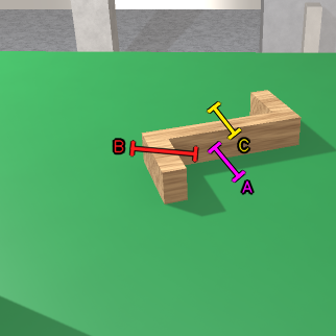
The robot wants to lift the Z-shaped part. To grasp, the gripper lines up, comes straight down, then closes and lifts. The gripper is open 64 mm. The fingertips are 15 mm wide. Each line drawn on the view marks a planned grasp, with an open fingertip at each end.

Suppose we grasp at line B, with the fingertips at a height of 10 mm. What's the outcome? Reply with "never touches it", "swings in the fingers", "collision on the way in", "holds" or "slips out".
collision on the way in
